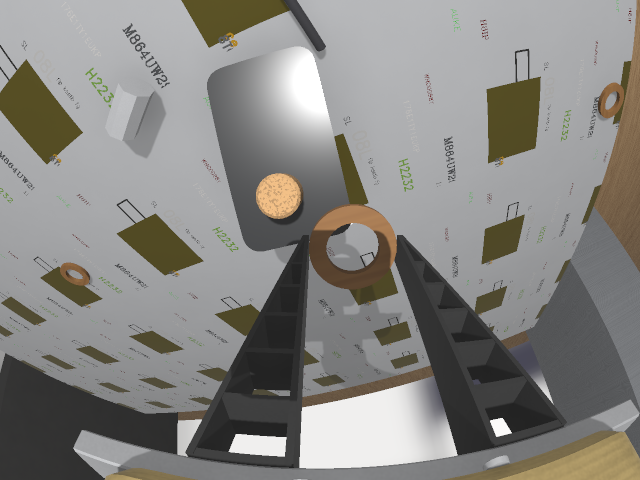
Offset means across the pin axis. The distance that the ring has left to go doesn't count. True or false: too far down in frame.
True
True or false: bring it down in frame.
False
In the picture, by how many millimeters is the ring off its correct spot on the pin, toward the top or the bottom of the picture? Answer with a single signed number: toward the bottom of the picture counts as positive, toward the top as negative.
+21.0 mm
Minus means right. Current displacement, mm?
-33.8 mm
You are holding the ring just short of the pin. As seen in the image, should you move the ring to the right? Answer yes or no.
No
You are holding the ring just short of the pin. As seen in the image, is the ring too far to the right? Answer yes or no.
Yes
